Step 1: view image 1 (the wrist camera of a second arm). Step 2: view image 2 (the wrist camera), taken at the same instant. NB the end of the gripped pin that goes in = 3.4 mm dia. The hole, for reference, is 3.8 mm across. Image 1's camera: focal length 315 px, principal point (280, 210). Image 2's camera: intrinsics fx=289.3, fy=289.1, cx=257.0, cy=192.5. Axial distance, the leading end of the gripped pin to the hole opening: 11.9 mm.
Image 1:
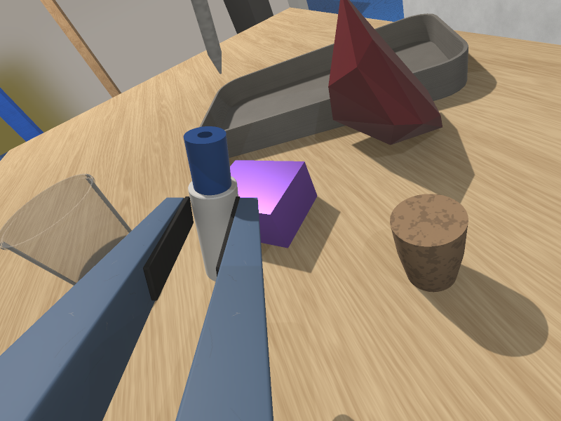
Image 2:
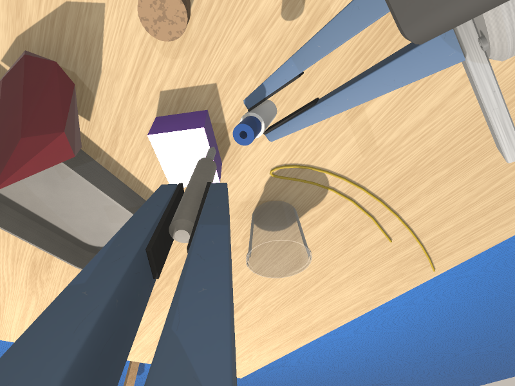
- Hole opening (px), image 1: (204, 134)
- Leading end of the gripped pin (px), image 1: (220, 73)
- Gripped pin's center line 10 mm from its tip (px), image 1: (208, 31)
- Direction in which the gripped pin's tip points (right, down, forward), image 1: [0.14, 0.64, 0.76]
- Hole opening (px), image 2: (243, 134)
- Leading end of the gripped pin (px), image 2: (213, 147)
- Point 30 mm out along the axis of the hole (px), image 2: (220, 159)
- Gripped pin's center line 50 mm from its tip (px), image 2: (192, 205)
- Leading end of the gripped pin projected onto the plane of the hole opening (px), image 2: (222, 138)
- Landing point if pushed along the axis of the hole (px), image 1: (225, 119)
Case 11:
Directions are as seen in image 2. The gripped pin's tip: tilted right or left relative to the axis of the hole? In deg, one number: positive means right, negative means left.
-14.8
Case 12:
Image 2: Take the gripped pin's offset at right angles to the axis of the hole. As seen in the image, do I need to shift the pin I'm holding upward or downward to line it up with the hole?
upward
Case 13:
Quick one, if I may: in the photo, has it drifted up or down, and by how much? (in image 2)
Down, 2.7 mm
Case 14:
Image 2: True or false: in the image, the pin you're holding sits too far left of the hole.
True
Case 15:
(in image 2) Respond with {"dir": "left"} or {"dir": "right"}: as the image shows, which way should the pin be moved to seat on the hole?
{"dir": "right"}
